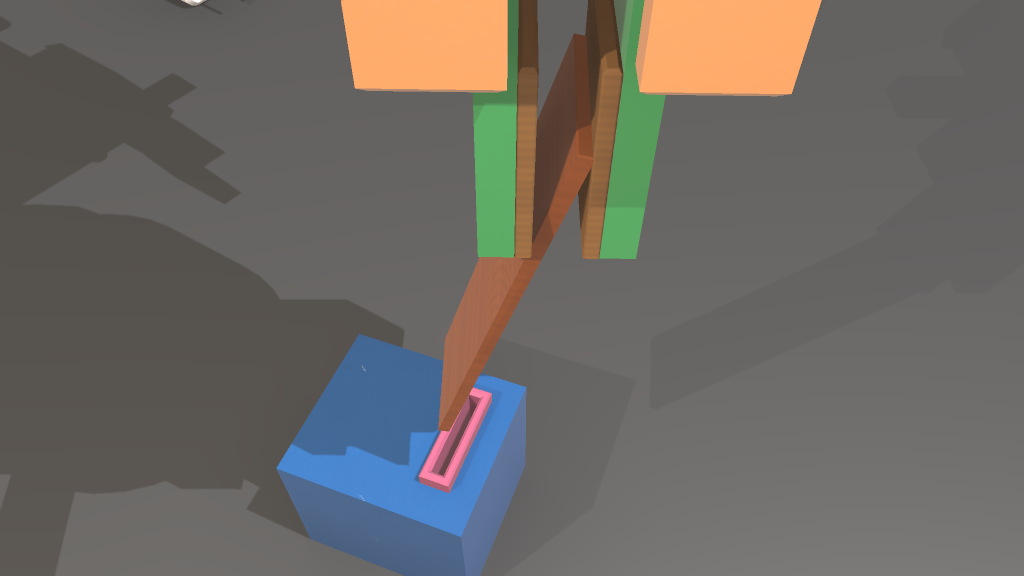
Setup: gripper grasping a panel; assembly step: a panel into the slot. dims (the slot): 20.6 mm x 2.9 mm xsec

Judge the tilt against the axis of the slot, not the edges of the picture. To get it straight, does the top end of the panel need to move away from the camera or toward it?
Away

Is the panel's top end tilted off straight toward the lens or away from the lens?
Toward the lens, 10 degrees.

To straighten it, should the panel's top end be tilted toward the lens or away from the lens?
Away from the lens, 10 degrees.

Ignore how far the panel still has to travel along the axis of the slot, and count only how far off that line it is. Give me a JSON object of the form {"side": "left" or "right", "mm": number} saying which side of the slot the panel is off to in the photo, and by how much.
{"side": "left", "mm": 0.7}

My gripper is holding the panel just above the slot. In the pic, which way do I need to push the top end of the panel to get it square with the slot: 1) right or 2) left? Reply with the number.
2

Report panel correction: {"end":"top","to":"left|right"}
{"end":"top","to":"left"}

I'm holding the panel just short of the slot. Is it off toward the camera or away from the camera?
It's off toward the camera.

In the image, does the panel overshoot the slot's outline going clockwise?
No.

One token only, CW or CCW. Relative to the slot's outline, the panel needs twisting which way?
CW
